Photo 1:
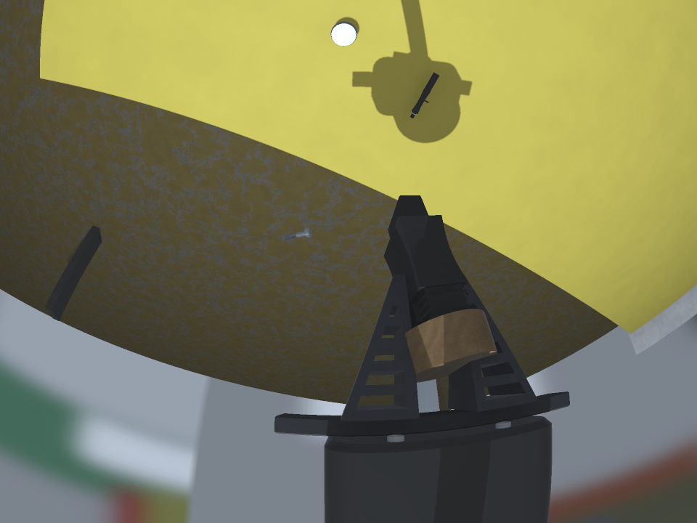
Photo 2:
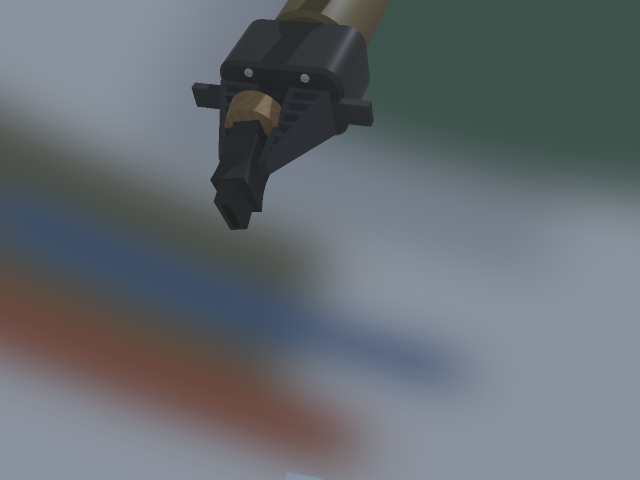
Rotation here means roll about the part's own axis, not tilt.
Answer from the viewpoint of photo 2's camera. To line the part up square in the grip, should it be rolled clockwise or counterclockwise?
Clockwise
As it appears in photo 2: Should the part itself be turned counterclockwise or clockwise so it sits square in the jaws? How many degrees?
Clockwise, 6°
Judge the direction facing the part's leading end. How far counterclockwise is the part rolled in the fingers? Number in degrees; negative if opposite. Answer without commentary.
6
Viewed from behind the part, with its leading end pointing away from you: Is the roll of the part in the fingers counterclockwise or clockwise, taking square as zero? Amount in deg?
Clockwise, 6°
